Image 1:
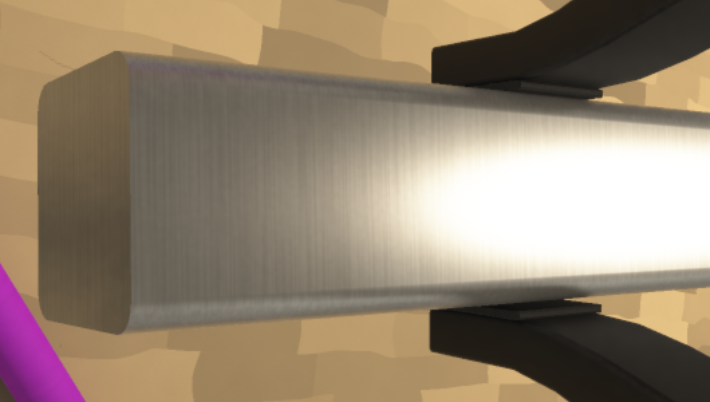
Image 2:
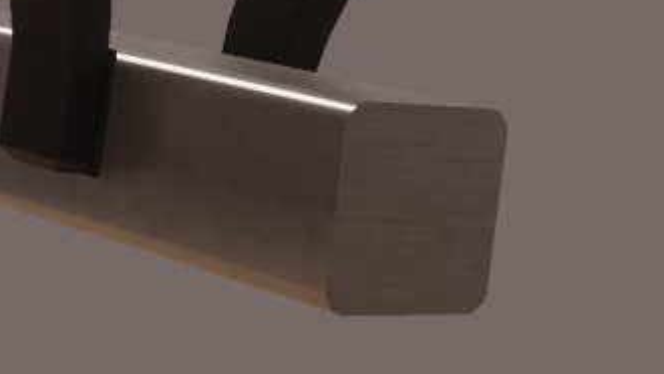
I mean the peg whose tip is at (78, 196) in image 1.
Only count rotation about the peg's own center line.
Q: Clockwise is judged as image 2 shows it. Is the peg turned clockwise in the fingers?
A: no
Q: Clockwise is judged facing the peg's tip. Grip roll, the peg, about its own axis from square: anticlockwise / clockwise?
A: anticlockwise
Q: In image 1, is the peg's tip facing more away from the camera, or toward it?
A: toward
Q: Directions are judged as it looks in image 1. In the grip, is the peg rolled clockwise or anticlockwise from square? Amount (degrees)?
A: anticlockwise, 3°
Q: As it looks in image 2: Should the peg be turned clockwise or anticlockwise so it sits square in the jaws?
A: clockwise
